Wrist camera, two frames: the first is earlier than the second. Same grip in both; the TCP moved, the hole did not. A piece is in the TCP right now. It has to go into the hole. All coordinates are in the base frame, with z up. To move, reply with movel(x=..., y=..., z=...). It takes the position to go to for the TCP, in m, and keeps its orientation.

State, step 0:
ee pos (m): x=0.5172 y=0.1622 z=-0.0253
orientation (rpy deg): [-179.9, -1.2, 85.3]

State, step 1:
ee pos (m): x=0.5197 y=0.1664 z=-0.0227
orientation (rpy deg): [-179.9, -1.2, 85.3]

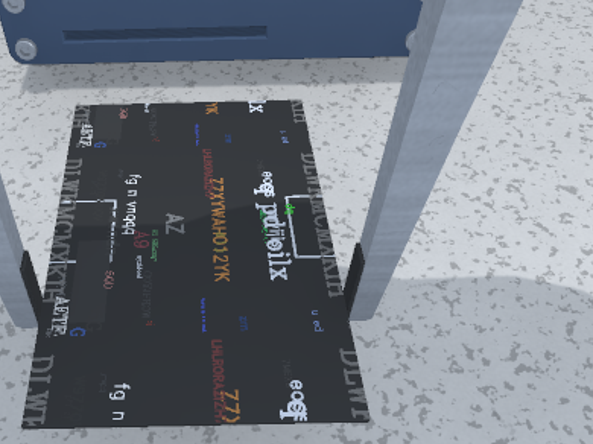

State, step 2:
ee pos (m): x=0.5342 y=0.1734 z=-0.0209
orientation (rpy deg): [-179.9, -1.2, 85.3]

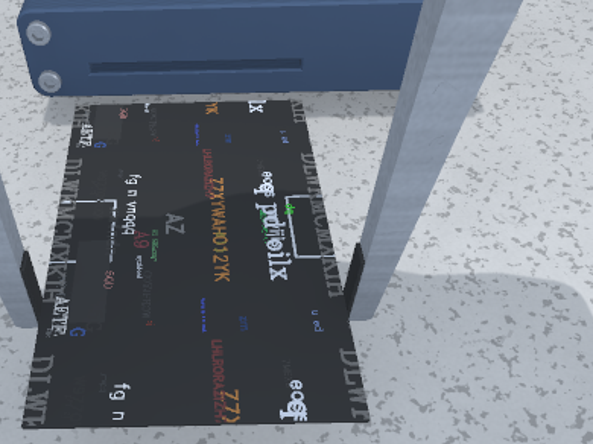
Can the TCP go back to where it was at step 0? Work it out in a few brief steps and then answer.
Now at x=0.5342 y=0.1734 z=-0.0209
Move by x=-0.0170 y=-0.0112 z=-0.0044
x: 0.5342 - 0.0170 = 0.5172
y: 0.1734 - 0.0112 = 0.1622
z: -0.0209 - 0.0044 = -0.0253
So: movel(x=0.5172, y=0.1622, z=-0.0253)
